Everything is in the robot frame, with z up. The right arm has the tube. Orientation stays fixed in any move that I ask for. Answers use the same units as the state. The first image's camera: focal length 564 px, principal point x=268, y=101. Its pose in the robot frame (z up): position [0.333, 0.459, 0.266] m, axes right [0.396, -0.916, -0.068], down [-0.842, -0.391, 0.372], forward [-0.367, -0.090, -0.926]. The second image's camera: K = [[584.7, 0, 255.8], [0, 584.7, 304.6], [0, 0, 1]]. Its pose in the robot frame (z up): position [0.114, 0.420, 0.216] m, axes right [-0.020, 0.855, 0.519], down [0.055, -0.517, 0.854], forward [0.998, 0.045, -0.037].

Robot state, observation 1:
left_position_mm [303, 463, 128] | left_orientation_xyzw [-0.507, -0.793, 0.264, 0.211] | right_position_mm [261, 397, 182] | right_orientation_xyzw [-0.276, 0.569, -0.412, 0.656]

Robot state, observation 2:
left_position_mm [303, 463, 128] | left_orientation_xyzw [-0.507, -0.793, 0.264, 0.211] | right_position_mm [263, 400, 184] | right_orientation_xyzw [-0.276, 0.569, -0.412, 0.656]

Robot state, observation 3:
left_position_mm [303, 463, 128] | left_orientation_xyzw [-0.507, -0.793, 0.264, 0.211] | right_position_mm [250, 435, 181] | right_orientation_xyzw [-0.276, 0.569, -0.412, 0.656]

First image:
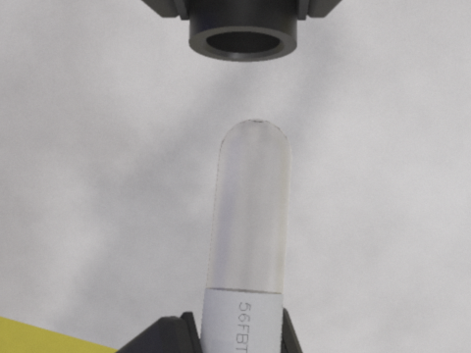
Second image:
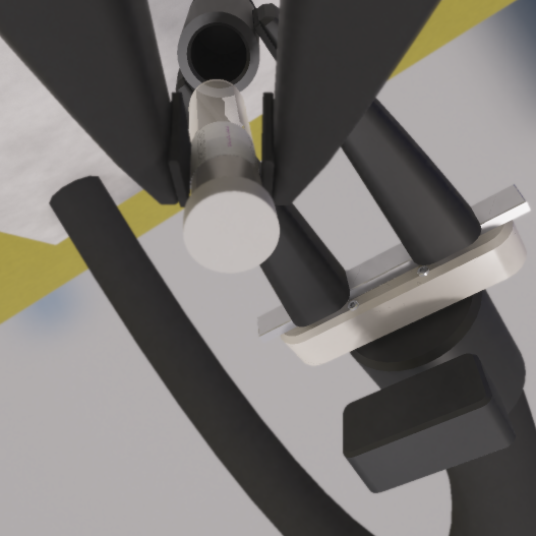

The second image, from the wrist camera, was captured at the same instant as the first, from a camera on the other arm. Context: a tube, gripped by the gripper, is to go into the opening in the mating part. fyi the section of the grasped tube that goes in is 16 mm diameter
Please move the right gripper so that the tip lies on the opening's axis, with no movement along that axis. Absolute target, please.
[246, 437, 177]

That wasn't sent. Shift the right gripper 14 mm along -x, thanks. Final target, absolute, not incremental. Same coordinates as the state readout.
[236, 435, 181]

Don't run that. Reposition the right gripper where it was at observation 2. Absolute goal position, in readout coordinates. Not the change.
[263, 400, 184]
